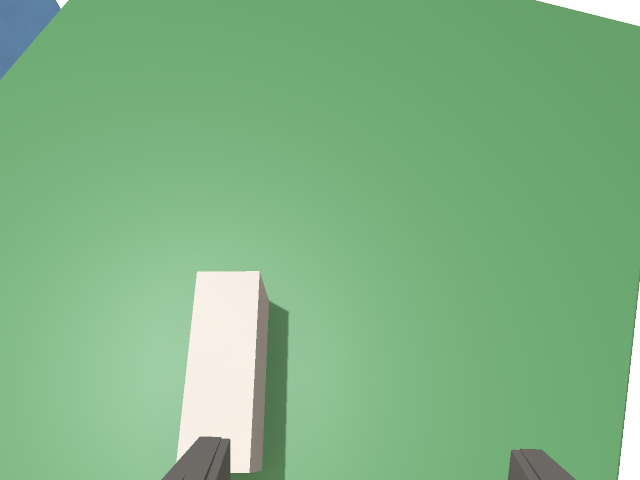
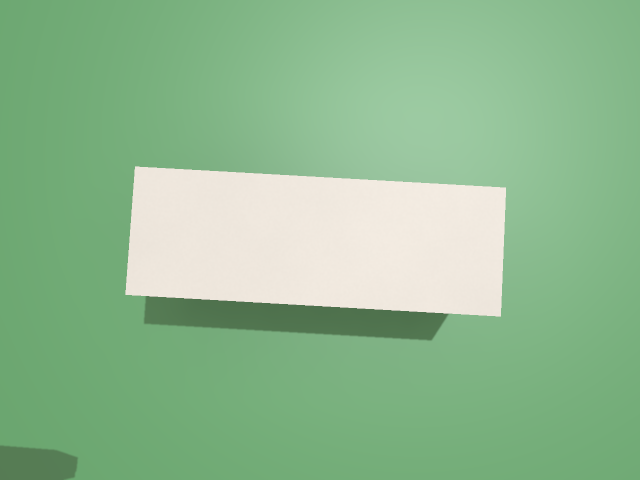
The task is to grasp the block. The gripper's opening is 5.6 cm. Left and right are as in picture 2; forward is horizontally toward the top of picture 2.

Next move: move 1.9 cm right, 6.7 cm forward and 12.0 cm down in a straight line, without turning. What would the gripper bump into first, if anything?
Nothing
